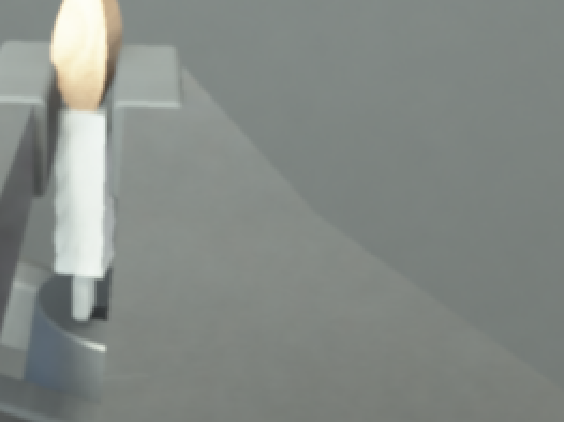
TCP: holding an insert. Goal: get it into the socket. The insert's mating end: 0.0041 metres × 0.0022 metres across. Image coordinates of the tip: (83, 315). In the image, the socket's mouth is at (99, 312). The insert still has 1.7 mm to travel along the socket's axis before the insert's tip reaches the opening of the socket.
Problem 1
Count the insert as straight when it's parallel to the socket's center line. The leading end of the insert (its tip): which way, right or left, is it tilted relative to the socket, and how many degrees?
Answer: Right, 8°

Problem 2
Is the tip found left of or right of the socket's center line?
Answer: left

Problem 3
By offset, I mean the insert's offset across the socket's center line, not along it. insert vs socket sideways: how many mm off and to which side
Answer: 2.3 mm, left

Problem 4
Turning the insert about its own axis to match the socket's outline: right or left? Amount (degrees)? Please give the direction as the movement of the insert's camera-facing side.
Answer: Unclear from this view: somewhere between 2° right and 38° right. I'd look again from closer, or from another side.

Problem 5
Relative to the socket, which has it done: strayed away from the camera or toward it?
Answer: toward

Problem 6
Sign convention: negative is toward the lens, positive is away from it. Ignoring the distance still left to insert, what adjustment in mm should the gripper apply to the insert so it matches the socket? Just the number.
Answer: 4.8

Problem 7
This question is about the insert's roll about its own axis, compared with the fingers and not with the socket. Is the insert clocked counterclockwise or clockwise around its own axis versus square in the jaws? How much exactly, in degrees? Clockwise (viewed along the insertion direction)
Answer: Hard to tell from this view: probably between 16° clockwise and 20° counterclockwise. I'd look again from closer, or from another side.

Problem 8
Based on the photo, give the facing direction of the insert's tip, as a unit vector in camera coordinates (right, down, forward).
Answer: [-0.03, 0.95, 0.32]

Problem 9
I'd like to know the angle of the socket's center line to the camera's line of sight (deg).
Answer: 62°

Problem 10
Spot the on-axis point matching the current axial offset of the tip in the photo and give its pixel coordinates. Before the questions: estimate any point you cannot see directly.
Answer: (101, 302)

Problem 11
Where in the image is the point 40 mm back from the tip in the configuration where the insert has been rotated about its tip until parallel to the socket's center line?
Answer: (128, 53)
